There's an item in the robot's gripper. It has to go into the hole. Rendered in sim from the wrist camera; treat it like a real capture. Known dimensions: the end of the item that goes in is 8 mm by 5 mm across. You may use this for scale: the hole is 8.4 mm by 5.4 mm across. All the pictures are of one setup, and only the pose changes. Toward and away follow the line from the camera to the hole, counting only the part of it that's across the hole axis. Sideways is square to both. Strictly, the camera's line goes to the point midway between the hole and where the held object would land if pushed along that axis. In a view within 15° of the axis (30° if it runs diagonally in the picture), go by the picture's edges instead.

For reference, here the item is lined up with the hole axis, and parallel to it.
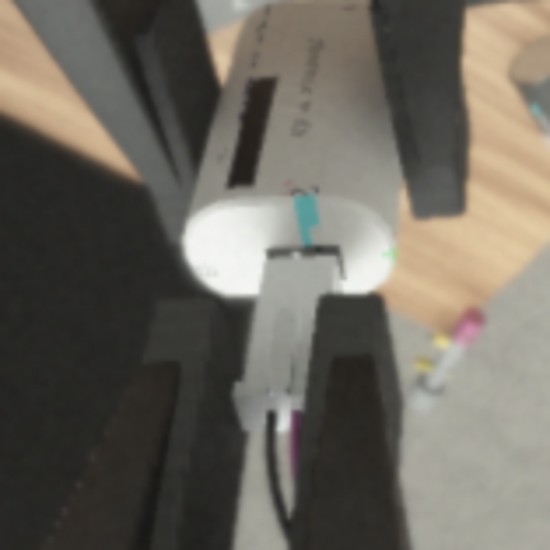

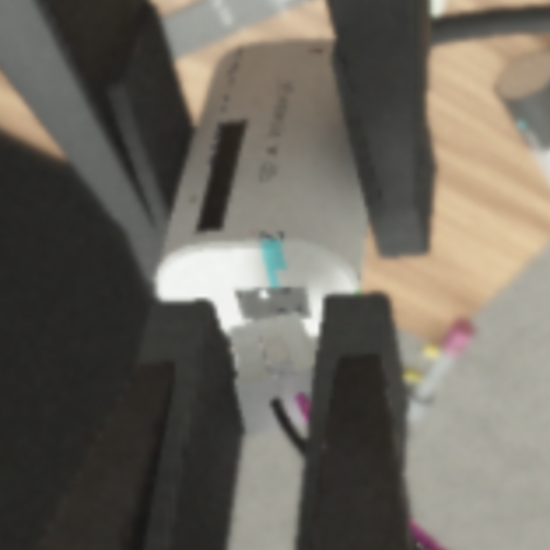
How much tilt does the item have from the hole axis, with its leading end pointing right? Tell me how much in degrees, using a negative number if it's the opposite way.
-8.7

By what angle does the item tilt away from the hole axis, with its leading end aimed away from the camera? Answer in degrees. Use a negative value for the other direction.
33.1

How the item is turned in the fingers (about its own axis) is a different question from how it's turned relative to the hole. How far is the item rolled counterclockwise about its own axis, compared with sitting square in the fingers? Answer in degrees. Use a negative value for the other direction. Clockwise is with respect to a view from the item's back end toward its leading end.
4.7
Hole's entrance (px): (273, 304)
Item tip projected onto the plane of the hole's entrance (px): (273, 304)

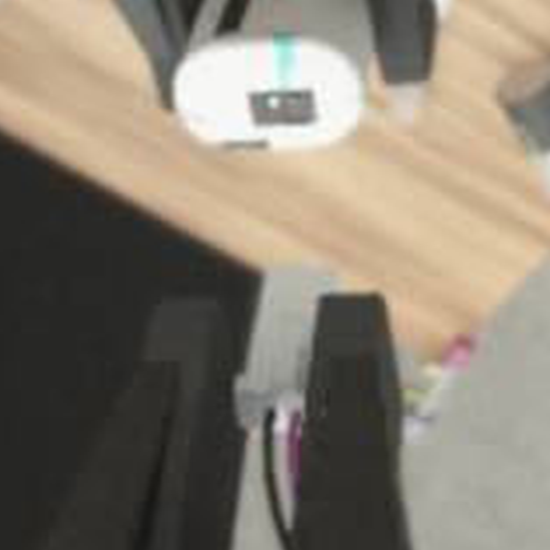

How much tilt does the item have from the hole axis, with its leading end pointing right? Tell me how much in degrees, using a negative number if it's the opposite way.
0.0

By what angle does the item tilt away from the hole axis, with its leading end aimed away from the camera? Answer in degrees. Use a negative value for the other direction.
0.0

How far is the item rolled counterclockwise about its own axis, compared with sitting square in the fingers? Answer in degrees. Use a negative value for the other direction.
-8.4
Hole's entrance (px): (282, 108)
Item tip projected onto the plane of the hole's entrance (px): (331, 144)

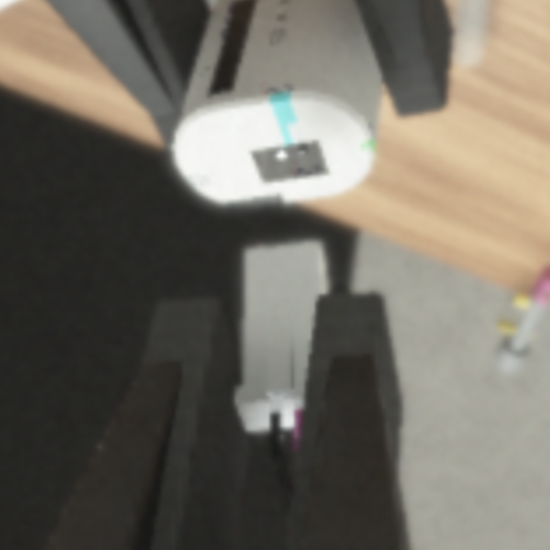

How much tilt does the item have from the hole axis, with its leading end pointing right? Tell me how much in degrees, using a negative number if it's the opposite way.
-7.2

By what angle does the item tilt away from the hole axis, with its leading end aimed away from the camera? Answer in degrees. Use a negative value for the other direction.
-5.8

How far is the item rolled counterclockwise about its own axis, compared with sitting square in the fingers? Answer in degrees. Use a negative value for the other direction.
-0.4
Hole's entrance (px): (290, 162)
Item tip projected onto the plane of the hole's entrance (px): (301, 171)
